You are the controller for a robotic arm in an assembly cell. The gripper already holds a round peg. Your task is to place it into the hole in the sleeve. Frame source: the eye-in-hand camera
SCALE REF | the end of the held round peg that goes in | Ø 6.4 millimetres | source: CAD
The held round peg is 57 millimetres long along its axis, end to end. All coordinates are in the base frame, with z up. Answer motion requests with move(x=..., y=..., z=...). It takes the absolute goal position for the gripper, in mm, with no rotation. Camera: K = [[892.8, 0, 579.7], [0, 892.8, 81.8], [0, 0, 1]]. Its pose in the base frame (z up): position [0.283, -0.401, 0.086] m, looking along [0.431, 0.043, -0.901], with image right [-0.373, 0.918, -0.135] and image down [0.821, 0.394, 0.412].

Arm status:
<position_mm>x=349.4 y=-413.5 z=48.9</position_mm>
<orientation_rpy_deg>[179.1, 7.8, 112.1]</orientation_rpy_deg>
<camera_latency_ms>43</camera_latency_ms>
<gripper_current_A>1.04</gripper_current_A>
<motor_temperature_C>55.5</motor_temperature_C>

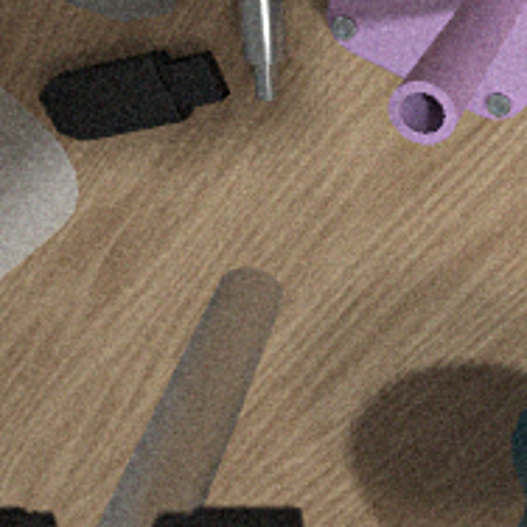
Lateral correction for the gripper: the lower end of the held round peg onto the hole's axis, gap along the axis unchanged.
move(x=351.4, y=-409.4, z=48.9)

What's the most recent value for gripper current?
1.04 A
